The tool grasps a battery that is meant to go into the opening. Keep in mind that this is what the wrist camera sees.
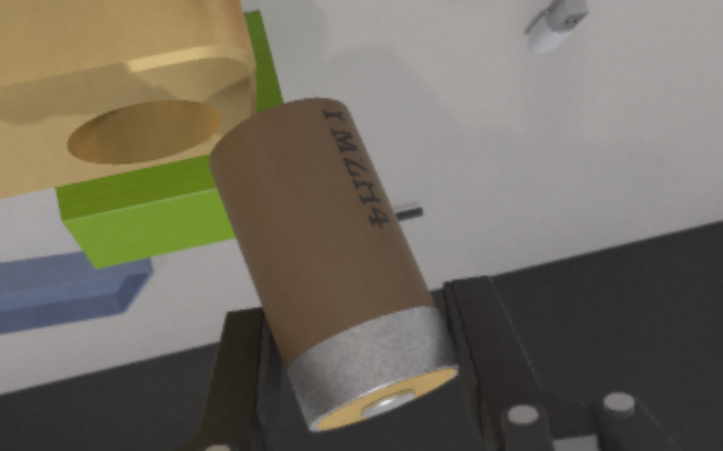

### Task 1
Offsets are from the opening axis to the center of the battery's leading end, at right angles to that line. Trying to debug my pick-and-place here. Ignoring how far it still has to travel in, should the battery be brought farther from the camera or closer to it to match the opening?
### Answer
Farther
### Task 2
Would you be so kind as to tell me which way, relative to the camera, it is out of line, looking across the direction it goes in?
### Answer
Toward the camera
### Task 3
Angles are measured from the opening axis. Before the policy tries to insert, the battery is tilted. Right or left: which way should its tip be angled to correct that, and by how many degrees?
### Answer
Right, 7 degrees
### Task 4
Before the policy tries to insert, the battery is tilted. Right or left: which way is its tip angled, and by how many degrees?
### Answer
Left, 7 degrees
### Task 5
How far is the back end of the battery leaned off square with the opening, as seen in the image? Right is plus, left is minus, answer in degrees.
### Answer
7°
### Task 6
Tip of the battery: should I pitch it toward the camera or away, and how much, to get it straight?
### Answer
Toward, 6°
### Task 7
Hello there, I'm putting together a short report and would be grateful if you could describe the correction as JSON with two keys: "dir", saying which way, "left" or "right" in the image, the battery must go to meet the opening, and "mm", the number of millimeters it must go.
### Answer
{"dir": "left", "mm": 28.1}
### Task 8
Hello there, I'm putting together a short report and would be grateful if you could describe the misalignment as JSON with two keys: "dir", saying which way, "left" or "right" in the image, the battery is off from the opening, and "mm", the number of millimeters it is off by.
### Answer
{"dir": "right", "mm": 28.1}
